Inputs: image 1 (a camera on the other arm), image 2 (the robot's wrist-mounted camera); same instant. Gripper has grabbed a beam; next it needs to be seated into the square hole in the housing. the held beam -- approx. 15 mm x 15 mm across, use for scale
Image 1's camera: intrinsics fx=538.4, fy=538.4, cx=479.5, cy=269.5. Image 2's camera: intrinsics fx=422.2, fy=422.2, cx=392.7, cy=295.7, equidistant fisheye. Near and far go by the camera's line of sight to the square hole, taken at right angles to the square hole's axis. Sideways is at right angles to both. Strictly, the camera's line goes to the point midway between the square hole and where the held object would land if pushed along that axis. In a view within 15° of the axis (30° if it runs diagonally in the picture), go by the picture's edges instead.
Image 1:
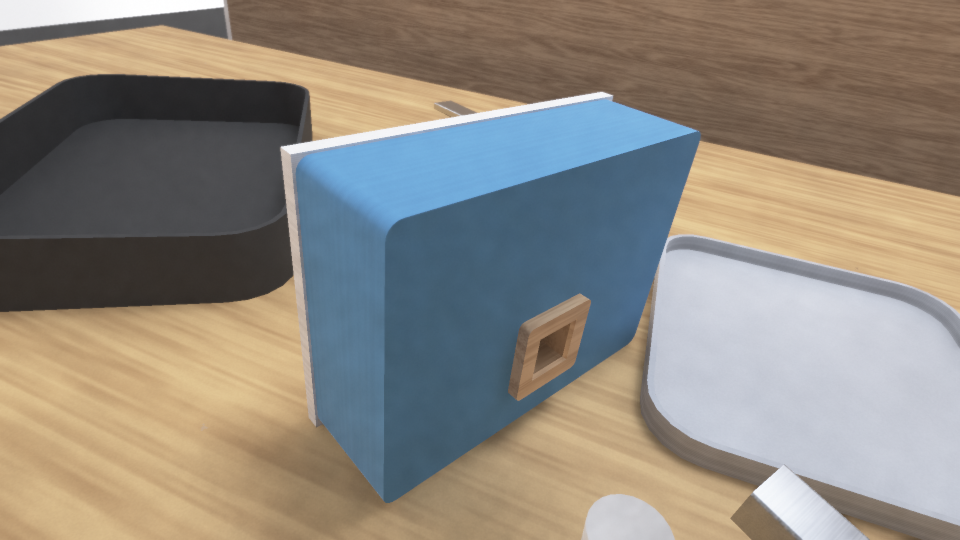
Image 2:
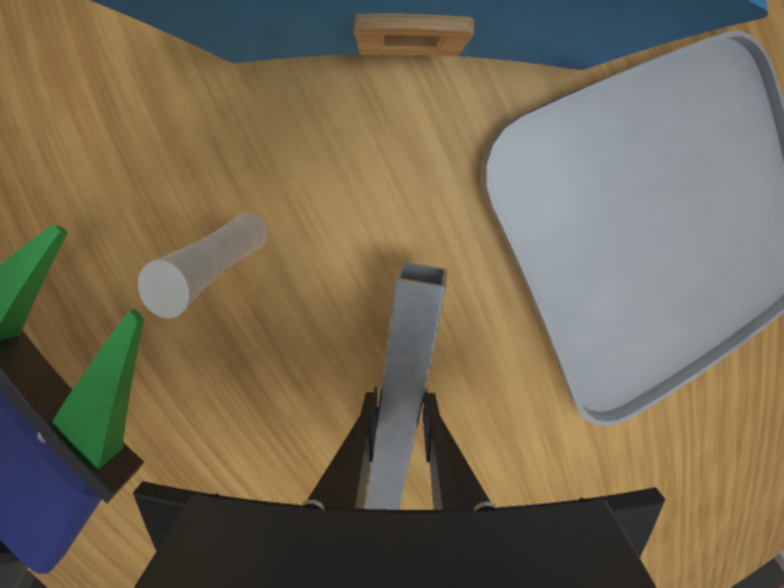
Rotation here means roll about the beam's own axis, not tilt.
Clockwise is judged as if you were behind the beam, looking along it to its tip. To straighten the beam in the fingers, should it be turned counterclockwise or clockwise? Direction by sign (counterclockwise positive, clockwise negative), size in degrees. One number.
-7
